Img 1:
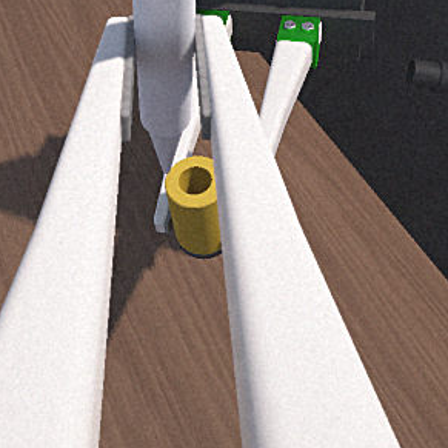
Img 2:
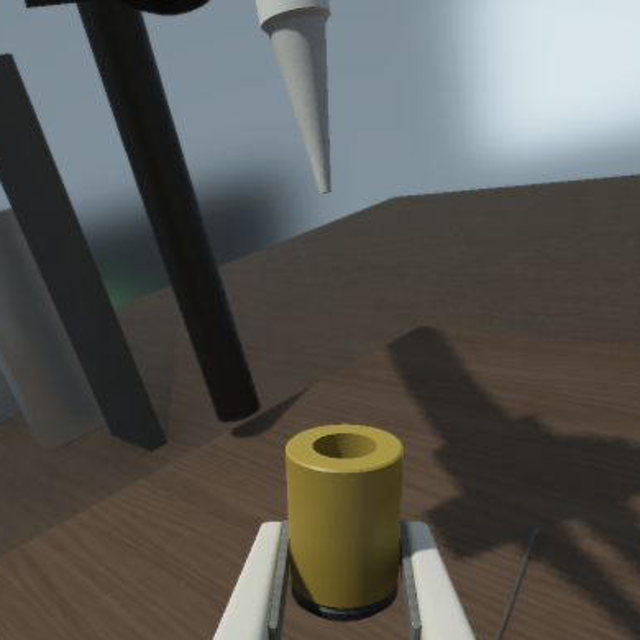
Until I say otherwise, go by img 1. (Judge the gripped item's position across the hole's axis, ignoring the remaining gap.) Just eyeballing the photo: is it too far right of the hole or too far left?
It's too far left.
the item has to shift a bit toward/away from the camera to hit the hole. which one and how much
away, 24.8 mm
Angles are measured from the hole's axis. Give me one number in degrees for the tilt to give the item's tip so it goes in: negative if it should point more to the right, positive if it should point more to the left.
-6°
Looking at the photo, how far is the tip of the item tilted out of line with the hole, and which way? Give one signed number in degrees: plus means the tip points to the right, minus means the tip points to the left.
-6°
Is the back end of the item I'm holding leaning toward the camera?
Yes.
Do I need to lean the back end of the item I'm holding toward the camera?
No.
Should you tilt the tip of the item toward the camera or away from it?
toward
